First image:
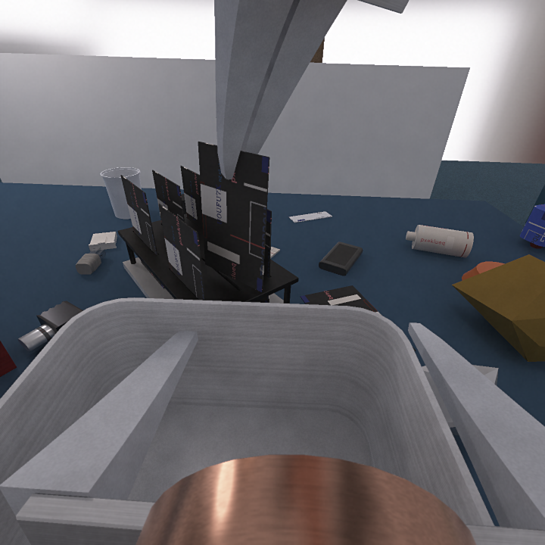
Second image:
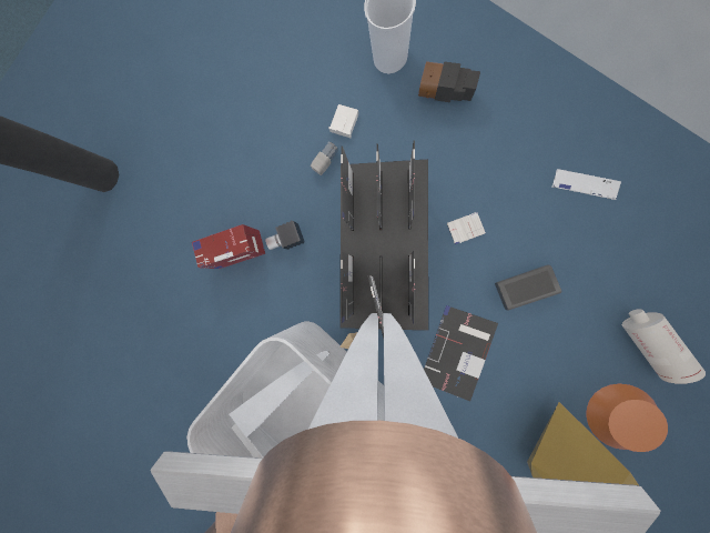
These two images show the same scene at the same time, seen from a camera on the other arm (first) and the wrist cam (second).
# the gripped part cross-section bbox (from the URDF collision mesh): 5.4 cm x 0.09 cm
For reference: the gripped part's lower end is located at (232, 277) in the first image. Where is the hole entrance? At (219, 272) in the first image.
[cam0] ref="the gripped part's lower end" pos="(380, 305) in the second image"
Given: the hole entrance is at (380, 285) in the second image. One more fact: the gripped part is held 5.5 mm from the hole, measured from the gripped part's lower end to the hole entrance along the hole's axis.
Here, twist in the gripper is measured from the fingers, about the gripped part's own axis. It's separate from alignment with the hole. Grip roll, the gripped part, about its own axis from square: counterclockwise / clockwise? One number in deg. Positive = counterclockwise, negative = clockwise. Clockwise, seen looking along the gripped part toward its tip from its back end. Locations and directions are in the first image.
14.0
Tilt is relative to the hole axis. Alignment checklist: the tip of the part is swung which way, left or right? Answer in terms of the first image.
left
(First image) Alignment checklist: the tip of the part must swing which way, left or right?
right
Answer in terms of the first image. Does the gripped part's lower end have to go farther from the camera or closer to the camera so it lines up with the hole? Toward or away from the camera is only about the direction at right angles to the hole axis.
Farther
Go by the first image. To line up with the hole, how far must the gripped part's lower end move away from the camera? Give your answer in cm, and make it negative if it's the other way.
1.6
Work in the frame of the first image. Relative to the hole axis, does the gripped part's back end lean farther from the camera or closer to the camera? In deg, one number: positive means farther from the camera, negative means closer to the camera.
1.4
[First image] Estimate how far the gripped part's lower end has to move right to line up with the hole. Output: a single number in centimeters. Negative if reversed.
-0.9
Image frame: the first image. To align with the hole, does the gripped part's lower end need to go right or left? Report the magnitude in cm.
Left, 0.9 cm
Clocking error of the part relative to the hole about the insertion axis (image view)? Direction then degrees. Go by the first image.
CCW 14.0 deg
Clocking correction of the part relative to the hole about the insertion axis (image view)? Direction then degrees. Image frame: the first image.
CW 14.0 deg
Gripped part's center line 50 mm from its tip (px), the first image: (231, 209)
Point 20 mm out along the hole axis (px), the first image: (217, 249)
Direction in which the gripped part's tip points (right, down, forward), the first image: [-0.06, 0.85, 0.52]
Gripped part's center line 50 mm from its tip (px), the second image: (379, 312)
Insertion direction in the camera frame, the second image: [0.14, 0.02, 0.99]
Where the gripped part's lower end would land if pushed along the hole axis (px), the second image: (380, 305)
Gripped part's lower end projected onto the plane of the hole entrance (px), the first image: (232, 283)
